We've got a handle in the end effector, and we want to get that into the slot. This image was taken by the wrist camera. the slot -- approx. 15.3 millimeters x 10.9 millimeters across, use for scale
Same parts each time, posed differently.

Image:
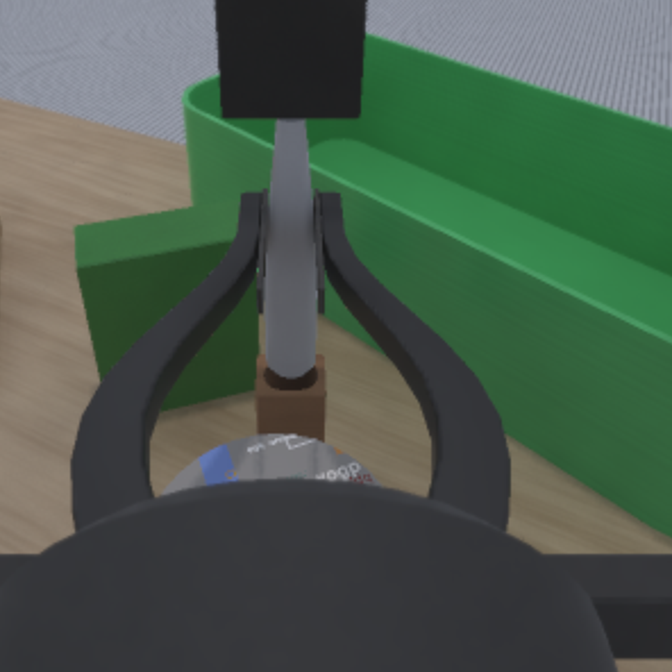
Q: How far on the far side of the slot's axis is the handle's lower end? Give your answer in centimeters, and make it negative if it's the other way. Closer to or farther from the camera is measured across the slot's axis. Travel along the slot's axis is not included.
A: 0.00
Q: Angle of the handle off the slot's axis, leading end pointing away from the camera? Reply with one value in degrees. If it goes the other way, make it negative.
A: 0

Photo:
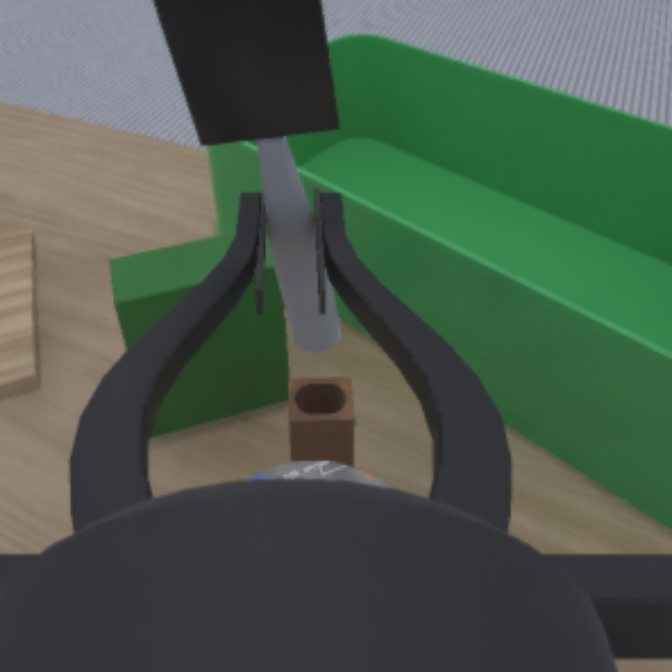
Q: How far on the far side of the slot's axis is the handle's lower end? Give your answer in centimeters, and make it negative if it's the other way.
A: 0.60
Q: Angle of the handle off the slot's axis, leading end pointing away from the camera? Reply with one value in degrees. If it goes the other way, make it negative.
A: 8

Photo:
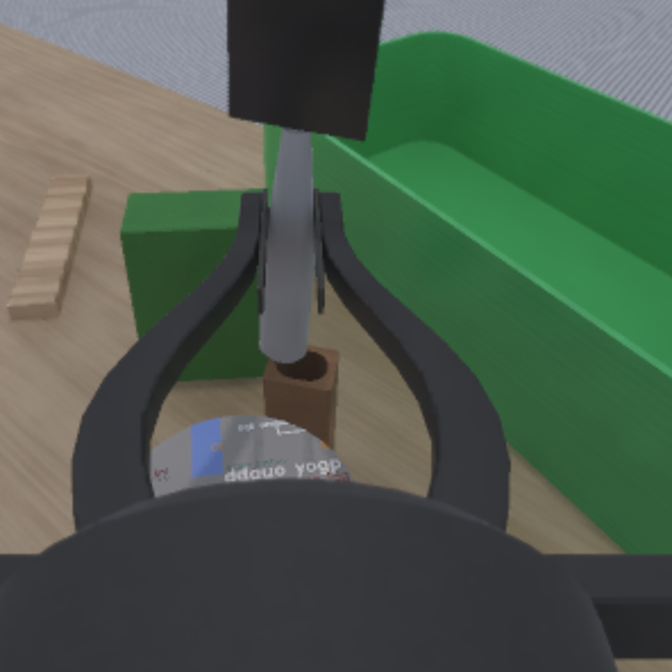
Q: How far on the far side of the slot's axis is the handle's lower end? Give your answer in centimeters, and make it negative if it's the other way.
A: 0.23
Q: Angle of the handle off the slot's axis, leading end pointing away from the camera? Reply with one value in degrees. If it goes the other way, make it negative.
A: 6
